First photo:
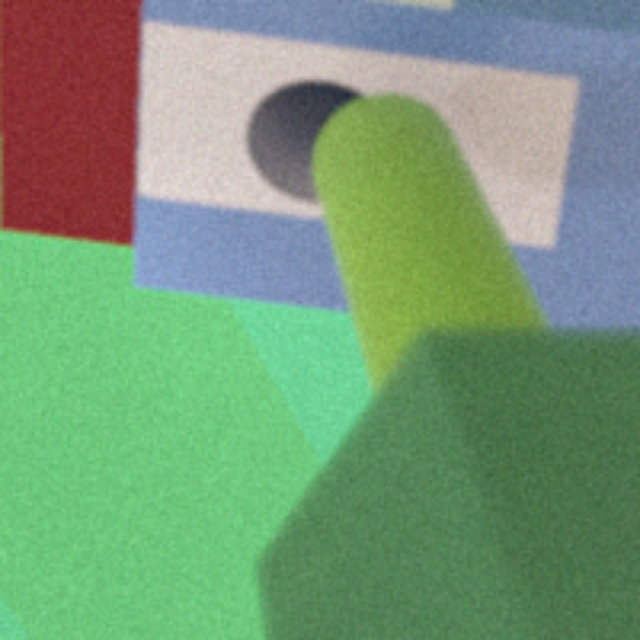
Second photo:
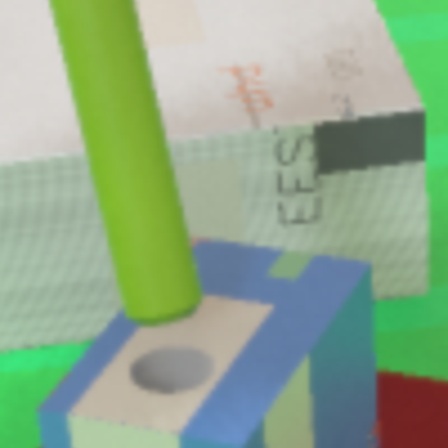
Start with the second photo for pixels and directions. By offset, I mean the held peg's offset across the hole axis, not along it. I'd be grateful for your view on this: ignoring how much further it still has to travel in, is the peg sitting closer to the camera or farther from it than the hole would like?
farther
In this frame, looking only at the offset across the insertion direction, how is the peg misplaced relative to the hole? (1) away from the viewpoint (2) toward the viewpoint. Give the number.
1
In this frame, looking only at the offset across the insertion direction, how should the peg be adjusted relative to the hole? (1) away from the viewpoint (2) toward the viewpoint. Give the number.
2
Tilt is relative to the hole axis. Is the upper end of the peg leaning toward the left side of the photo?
Yes
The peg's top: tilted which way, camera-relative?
Away from the camera.
